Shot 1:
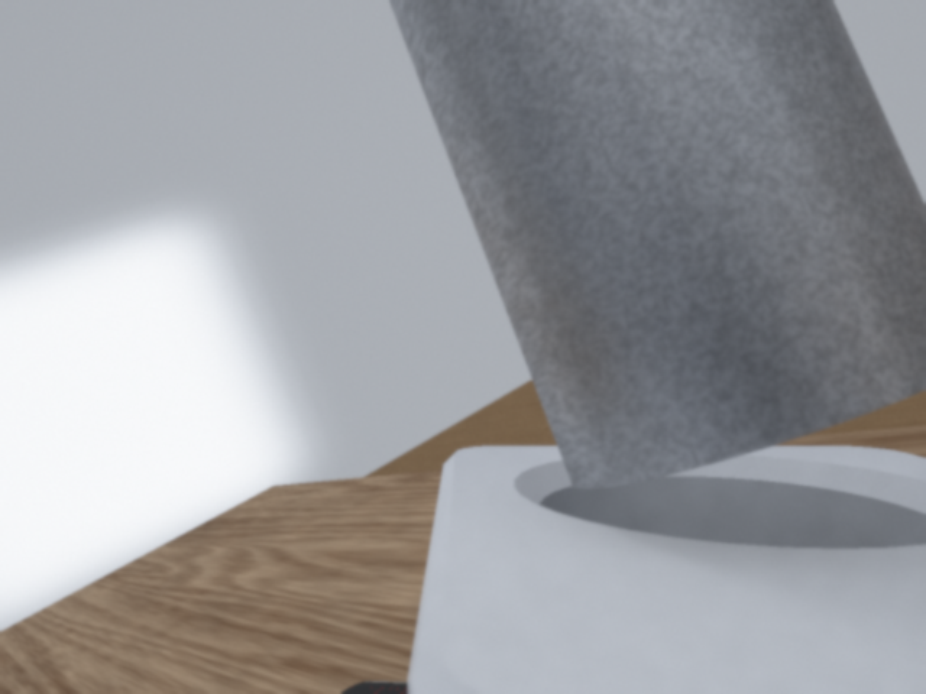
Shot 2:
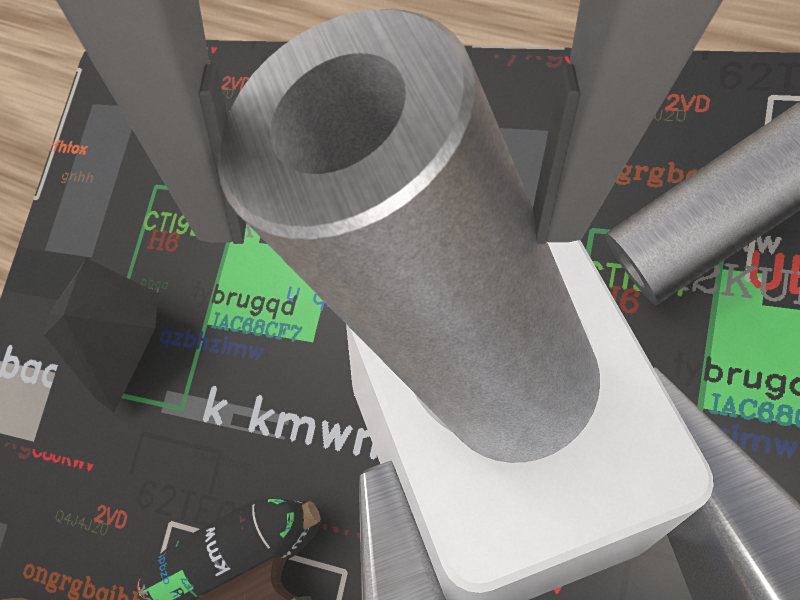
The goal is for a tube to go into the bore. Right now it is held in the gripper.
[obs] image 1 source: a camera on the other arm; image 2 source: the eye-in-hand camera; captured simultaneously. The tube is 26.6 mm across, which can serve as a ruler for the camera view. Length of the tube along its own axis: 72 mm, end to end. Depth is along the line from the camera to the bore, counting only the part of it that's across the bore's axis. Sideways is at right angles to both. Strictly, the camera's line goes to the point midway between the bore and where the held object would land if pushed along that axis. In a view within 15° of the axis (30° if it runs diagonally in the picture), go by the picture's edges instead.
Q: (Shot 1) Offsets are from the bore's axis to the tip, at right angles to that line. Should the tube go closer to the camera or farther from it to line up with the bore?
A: Farther

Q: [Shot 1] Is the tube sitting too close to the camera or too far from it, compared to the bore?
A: Too close

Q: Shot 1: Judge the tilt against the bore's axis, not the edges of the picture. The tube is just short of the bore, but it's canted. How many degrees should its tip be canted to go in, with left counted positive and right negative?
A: +21.3°

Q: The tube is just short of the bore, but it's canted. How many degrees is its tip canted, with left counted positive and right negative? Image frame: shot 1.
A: -21.3°
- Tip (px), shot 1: [760, 417]
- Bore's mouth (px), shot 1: [730, 486]
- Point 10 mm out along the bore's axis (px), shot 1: [731, 358]
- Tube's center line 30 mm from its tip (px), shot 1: [596, 18]
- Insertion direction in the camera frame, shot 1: [0.00, 1.00, 0.01]
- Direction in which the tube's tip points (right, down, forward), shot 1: [0.34, 0.93, -0.10]
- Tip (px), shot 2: [518, 383]
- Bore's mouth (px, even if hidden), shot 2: [499, 354]
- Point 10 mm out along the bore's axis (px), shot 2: [506, 329]
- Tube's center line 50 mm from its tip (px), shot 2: [416, 231]
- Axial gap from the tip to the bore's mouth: 6.3 mm
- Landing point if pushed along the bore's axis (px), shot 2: [513, 398]
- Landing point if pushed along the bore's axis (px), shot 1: [759, 512]
